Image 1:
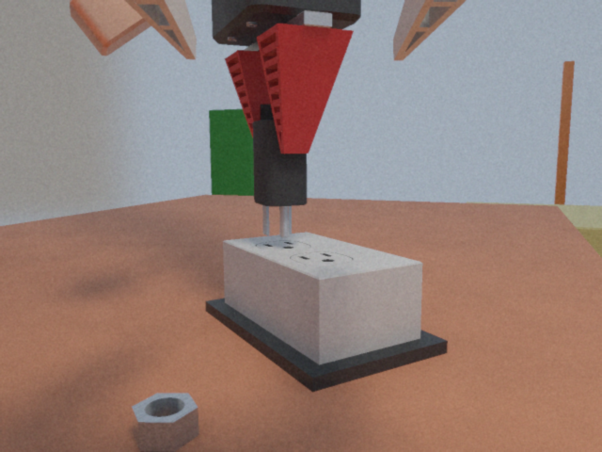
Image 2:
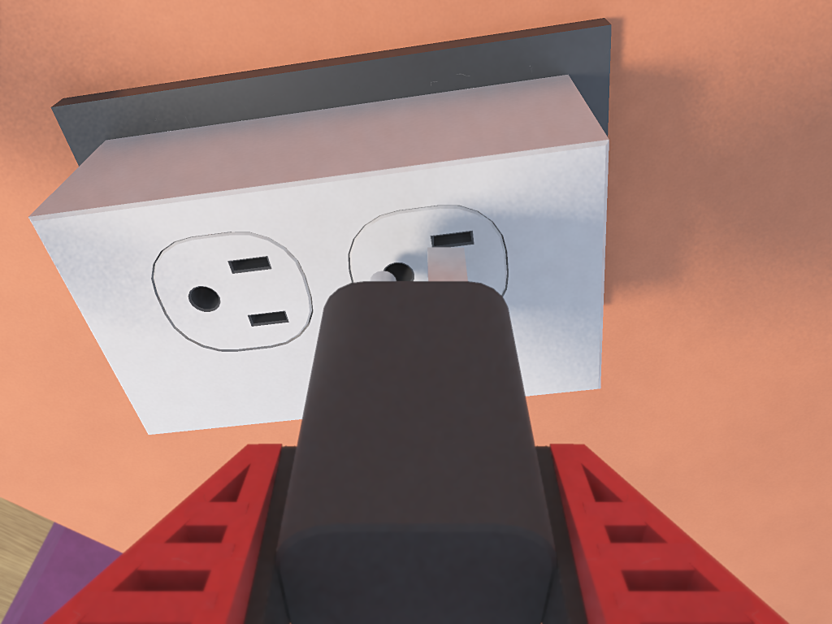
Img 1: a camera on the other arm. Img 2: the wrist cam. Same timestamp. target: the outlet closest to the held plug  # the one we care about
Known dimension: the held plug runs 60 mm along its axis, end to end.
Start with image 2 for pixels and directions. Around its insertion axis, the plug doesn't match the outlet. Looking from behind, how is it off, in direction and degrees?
Clockwise by 8.1°

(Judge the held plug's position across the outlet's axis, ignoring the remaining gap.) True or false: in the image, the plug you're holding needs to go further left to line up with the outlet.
False

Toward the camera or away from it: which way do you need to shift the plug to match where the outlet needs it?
Away

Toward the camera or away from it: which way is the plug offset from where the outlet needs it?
Toward
